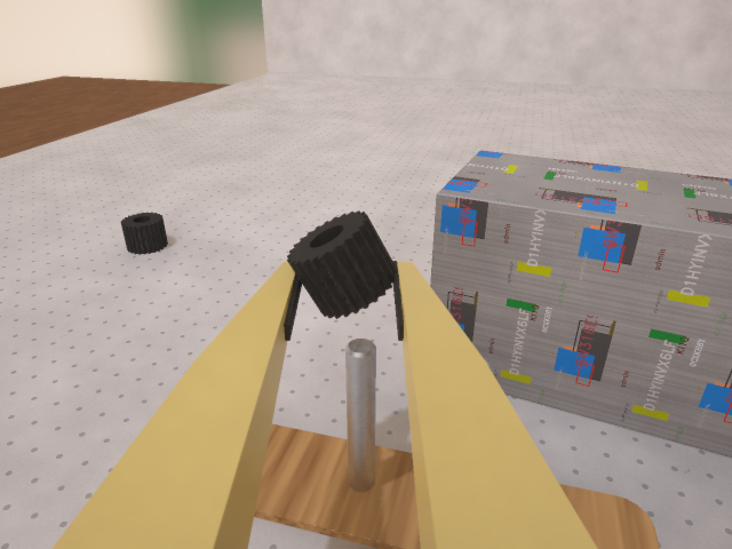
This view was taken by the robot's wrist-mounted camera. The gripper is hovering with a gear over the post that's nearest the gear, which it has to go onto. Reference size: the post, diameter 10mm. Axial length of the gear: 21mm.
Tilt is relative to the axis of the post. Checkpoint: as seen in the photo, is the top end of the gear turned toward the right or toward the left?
left

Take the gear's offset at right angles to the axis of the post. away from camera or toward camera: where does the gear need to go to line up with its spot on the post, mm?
toward camera, 10 mm

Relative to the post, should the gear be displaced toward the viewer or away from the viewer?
Toward the viewer

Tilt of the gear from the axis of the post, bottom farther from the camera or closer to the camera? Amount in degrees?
2 degrees closer

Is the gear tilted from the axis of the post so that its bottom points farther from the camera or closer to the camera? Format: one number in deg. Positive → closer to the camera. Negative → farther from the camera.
+2
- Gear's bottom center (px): [358, 290]
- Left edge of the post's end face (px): [348, 345]
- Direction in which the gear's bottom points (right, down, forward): [0.46, 0.79, 0.40]
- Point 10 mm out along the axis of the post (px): [360, 319]
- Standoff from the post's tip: 15 mm
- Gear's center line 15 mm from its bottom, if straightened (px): [358, 248]
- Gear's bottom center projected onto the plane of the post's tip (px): [359, 327]
